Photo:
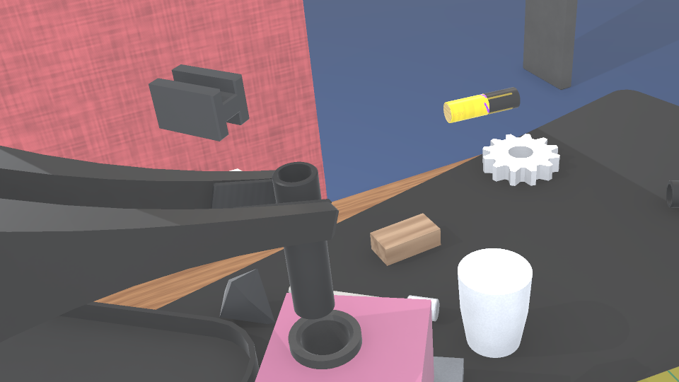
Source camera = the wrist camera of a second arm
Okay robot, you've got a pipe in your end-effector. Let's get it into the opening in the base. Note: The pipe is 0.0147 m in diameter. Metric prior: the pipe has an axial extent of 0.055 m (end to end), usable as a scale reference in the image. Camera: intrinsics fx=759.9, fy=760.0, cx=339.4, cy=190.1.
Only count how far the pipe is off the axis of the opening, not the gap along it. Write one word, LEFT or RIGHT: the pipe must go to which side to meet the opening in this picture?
RIGHT
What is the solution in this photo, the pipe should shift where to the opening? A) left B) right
B
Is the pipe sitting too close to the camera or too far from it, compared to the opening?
Too far
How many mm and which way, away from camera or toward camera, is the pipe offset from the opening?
4.6 mm away from the camera.
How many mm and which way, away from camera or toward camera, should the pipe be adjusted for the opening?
4.6 mm toward the camera.
